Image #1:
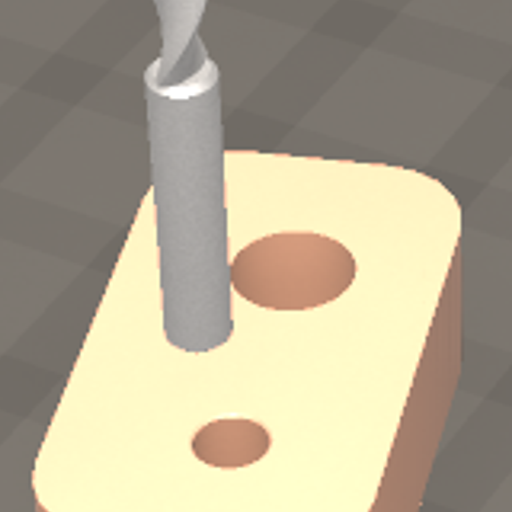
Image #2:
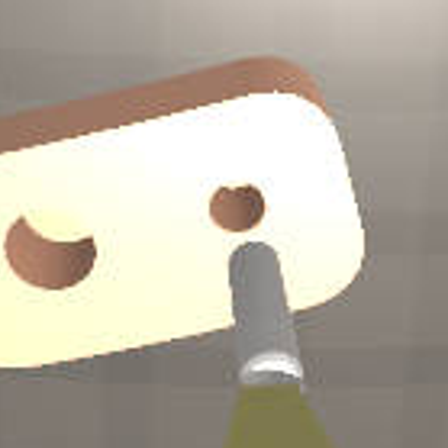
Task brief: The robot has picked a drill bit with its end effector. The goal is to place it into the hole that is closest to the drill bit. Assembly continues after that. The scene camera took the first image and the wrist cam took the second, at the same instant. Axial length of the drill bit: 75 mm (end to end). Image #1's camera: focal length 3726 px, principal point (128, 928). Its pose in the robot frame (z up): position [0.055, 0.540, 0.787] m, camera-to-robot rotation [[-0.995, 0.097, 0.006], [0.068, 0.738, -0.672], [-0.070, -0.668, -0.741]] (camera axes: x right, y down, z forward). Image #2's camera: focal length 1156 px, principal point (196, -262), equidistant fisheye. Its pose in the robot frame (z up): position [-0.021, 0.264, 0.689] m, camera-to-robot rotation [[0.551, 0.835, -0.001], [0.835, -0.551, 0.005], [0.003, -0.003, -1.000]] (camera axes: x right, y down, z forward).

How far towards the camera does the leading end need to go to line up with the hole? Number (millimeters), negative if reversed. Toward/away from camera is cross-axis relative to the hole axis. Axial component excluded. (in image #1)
0

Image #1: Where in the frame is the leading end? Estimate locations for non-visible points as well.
(198, 334)

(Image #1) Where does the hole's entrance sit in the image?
(231, 440)

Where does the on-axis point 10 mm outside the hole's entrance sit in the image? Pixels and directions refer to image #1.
(226, 368)

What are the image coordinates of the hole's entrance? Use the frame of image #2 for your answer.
(237, 207)

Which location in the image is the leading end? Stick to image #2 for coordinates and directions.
(253, 261)

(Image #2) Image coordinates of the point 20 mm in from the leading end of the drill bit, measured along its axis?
(263, 327)

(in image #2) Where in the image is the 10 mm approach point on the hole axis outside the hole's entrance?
(239, 234)

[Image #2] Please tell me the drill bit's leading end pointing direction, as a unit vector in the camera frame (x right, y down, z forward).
[-0.02, 0.02, 1.00]

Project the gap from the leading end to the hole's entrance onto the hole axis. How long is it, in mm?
15 mm

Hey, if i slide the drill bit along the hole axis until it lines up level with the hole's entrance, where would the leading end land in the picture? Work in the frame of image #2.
(248, 219)

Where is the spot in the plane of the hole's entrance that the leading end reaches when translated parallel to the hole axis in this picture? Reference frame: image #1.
(206, 444)
